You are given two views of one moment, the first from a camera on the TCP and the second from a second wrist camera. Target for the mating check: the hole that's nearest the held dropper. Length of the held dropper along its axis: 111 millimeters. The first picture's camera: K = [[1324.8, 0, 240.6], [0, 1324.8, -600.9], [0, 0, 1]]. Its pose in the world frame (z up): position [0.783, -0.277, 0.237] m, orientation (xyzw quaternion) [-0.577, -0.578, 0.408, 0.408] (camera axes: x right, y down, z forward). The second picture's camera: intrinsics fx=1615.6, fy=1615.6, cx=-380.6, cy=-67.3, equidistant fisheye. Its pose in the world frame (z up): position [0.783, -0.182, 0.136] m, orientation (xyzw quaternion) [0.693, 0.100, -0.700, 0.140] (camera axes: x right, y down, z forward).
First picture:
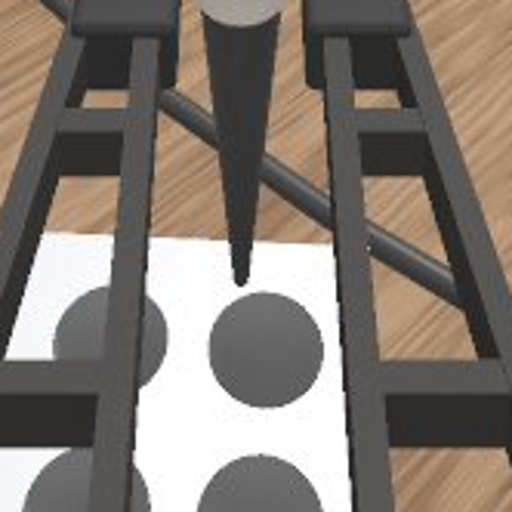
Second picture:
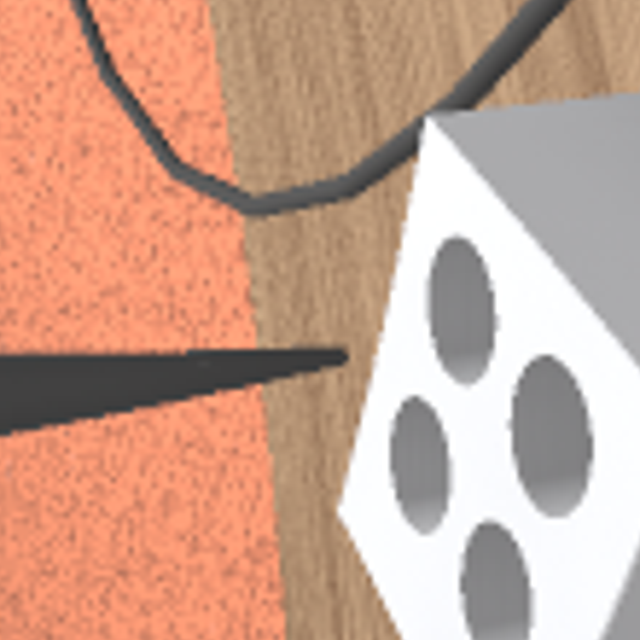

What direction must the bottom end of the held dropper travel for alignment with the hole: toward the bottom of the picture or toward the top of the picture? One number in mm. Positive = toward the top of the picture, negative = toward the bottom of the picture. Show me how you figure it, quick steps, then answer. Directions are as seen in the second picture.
Tip at (343,355), hole at (460,311)
Gap along the axis ≈ 13.5 mm
Pushed straight in, it lands at (455,339)
Its miss has a component of 27.2 px toward the bottom of the picture
Scale that way ≈ 9.38 px/mm
Offset = 27.2 / 9.38 = 2.9 mm
=> 2.9
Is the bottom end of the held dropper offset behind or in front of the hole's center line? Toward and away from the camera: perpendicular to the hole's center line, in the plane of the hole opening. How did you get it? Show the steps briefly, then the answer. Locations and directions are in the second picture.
The second picture: tip at (343,355), hole at (460,311)
The first picture: tip at (241,279), hole at (265,347)
Let g be the gap along the axis, d the offset away from the second picture's camera, and s the offset downward in the second picture
s ≈ 2.9 mm
In the second picture it looks 12.8 mm out along the axis: 0.89 g + 0.46 d = 12.8
In the first picture it looks -3.4 mm across the axis (right is positive): -0.61 d - 0.79 s = -3.4
Solving: g = 13.4 mm, d = 1.8 mm
=> Behind
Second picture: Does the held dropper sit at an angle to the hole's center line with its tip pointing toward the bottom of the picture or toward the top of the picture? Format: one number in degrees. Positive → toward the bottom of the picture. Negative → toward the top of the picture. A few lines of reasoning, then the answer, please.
Tip at (343,355)
30 mm back along its center line: (70,387)
If it were straight, that would be at (70,387)
The difference has a component of 0.0 px toward the bottom of the picture
At about 9.92 px/mm, that's 0.0 / 9.92 = 0.0 mm
Its back end leans asin(0.0 / 30) = 0° that way
=> 0
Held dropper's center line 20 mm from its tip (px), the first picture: (241,167)
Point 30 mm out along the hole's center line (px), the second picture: (200,345)
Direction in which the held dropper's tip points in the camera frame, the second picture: [1.00, -0.05, -0.02]
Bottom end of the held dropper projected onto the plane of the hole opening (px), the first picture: (241,349)
